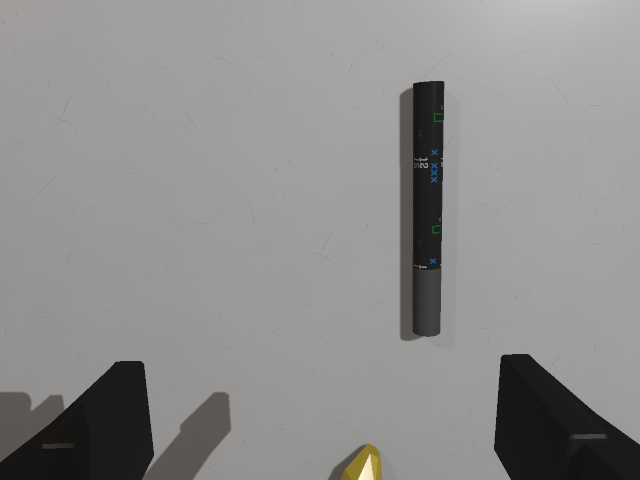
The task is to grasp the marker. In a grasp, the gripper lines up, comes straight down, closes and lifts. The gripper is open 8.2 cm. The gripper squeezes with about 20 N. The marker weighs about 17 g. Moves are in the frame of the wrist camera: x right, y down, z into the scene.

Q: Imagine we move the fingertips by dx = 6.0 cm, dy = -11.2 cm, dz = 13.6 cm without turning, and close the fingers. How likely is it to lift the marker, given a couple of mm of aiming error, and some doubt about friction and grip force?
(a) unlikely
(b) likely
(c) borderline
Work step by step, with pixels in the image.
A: Open fingertips: (357, 104) and (511, 101)
Their height above the table: 0.8 cm
Way in: clear.
The fingers overlap it by 0.8 cm from their tips.
Width at the pads: 1.5 cm
Once gripped, the pads press on it about 5° from head-on.
Weight: about 17 g
Center of mass: (427, 214), 6.1 cm horizontally from the middle of where it's gripped
The pads can hold that.
Answer: b

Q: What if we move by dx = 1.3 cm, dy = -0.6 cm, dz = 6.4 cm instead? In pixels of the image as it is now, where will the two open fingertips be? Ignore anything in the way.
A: (246, 329) and (464, 325)
